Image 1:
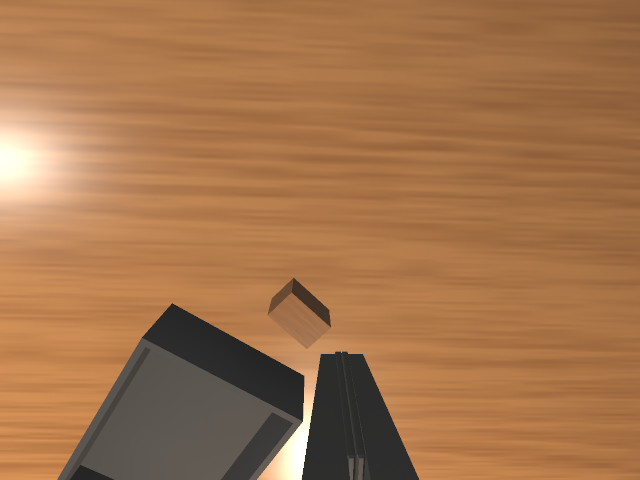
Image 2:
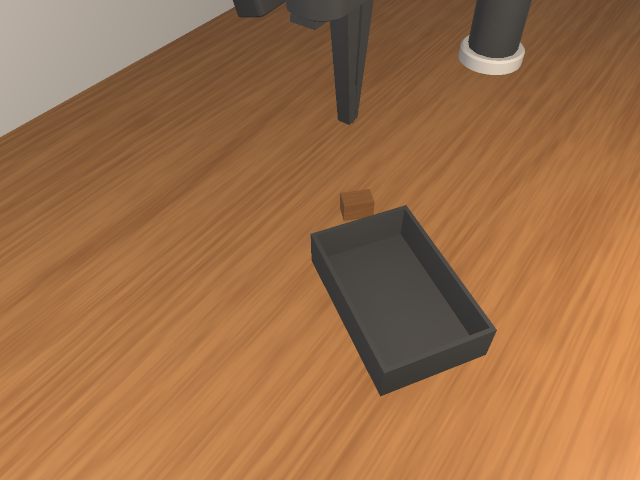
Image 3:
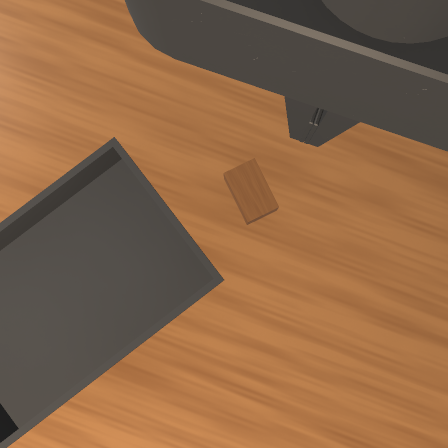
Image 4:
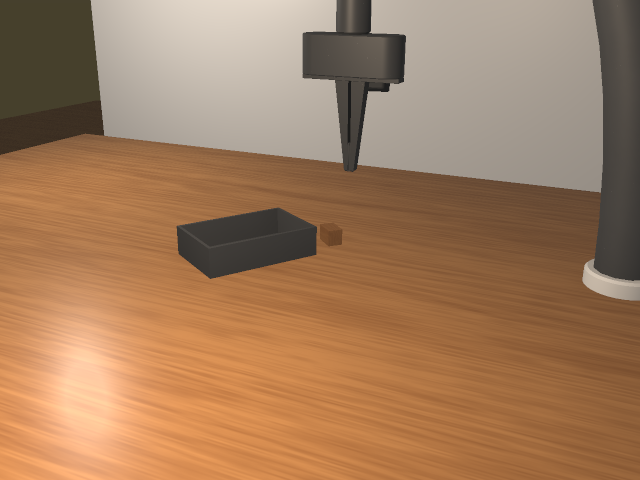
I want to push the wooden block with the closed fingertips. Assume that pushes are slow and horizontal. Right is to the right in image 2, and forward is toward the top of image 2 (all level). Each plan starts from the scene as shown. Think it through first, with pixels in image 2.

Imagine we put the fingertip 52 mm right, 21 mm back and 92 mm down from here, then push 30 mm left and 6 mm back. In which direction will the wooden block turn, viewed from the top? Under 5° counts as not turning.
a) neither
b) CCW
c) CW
Center of mass: [356, 204]
Path: [394, 203] to [367, 206]
The line of the push goes through the center of mass.
That leaves almost no lever to turn it.
Answer: a

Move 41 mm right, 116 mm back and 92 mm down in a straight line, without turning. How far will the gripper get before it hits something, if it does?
Path of the gripper's tip: [347, 120] to [391, 273]
Height above the table: 98 mm to 6 mm
After 98 mm, a finger hits the tray at [373, 215].
Answer: About 98 mm

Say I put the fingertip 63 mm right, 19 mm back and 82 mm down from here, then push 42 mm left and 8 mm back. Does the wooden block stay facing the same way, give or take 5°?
Center of mass: [356, 204]
Path: [405, 194] to [366, 200]
The line of the push goes through the center of mass.
That leaves almost no lever to turn it.
Answer: Yes.

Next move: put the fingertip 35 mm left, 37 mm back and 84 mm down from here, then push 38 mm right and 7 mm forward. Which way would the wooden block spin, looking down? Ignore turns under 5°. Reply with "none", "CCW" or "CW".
Center of mass: [356, 204]
Path: [312, 209] to [349, 204]
The line of the push goes through the center of mass.
That leaves almost no lever to turn it.
Answer: none
